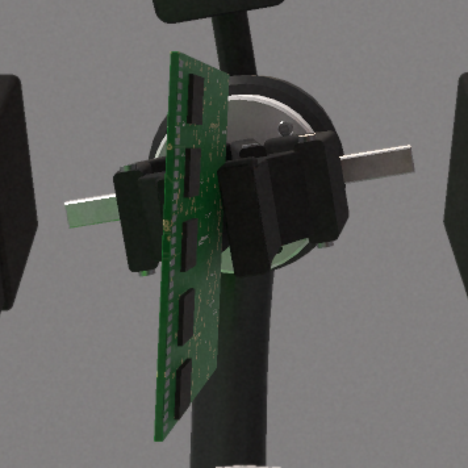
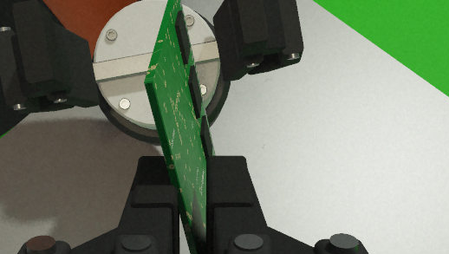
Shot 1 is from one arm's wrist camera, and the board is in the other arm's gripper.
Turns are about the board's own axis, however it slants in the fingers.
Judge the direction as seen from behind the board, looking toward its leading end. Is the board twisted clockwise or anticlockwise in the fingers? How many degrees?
12° anticlockwise

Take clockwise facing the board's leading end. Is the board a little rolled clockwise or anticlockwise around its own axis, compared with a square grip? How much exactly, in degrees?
12° clockwise

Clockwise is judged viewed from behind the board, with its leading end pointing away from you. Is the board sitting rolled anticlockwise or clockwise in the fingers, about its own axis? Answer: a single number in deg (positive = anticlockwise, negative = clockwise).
12

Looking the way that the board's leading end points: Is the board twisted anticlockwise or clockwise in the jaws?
anticlockwise
